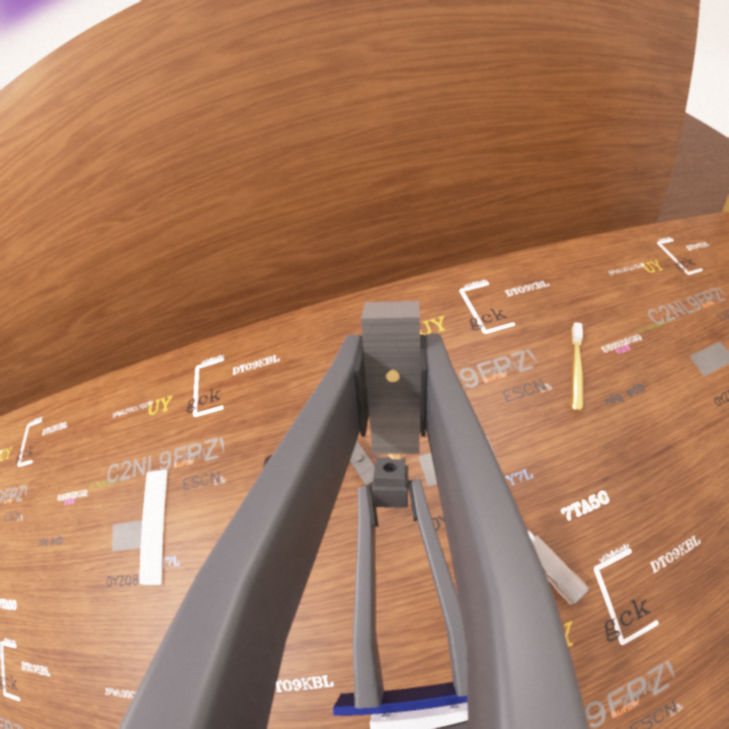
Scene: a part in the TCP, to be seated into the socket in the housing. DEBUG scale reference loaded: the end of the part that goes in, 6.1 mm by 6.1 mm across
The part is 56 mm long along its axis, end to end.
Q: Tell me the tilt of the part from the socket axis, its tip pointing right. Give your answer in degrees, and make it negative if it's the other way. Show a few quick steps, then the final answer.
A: Tip at [396, 453]
50 mm back along its center line: [392, 329]
If it were straight, that would be at [392, 329]
The difference has a component of 0.0 px right
At about 3.39 px/mm, that's 0.0 / 3.39 = 0.0 mm
Its rear end leans asin(0.0 / 50) = 0° that way
Answer: 0

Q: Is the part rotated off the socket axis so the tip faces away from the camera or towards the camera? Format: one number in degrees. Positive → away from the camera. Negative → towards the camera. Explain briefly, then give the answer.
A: If it were straight, the part would be seen about 46° from end-on
It's seen about 46° from end-on
Its rear end leans 46 - 46 = 0°
Answer: 0

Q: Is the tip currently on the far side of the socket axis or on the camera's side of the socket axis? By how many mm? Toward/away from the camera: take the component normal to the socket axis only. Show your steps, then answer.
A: Tip at [396, 453], socket at [390, 467]
Gap along the axis ≈ 50.2 mm
Pushed straight in, it lands at [399, 532]
Its miss has a component of 65.6 px towards the camera
Scale that way ≈ 1.54 px/mm
Offset = 65.6 / 1.54 = 42.6 mm
Answer: 42.6 mm to the camera's side

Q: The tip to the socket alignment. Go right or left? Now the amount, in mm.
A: 3.2 mm left
